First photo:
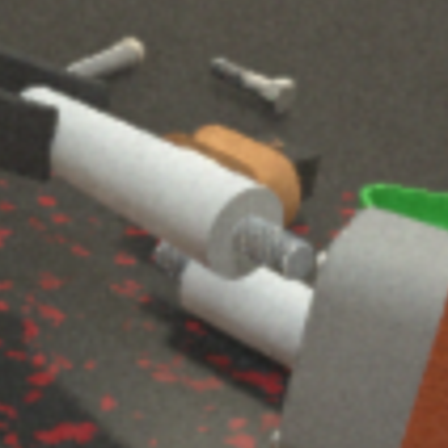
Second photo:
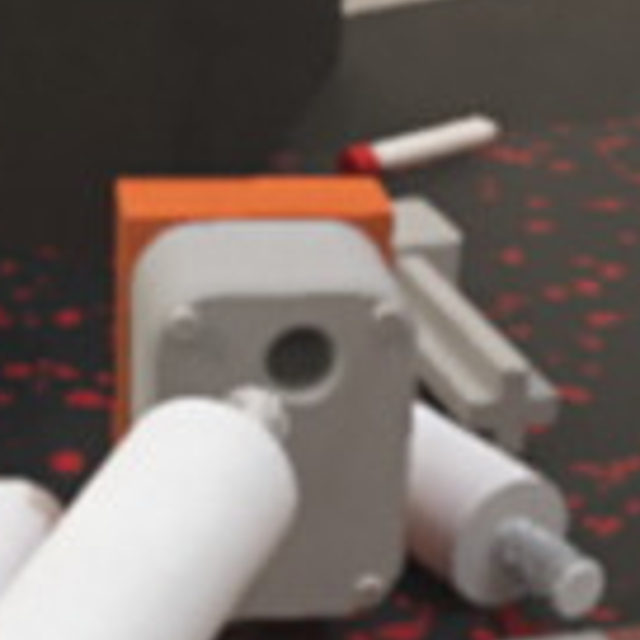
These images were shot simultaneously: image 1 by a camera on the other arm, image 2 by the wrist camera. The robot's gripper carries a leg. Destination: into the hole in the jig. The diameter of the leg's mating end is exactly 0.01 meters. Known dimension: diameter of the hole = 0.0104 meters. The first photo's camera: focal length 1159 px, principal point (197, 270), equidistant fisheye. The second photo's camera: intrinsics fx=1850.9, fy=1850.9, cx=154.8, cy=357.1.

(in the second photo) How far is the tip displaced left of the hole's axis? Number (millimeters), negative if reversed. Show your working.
Tip at (255, 418), hole at (302, 364)
Gap along the axis ≈ 9.9 mm
Pushed straight in, it lands at (245, 389)
Its miss has a component of 61.4 px left
Scale that way ≈ 6.87 px/mm
Offset = 61.4 / 6.87 = 8.9 mm
=> 8.9

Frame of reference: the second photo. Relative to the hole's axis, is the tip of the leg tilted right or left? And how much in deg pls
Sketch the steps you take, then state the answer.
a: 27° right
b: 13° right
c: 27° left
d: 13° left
Tip at (255, 418)
50 mm back along its center line: (114, 609)
If it were straight, that would be at (314, 603)
The difference has a component of 192.1 px left
At about 8.48 px/mm, that's 192.1 / 8.48 = 22.7 mm
Its rear end leans asin(22.7 / 50) = 27° that way, so its tip points right
=> a
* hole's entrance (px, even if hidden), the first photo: (333, 273)
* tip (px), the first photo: (299, 262)
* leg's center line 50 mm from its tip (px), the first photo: (164, 190)
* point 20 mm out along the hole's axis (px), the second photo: (325, 423)
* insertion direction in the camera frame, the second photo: [-0.09, -0.40, 0.91]
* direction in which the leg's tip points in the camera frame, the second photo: [0.38, -0.43, 0.82]
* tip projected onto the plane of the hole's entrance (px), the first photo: (339, 276)

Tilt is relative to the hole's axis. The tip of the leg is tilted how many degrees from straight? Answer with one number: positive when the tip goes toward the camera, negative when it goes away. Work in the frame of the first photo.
+27°

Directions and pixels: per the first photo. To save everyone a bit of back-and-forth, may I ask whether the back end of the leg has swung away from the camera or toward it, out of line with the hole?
Away
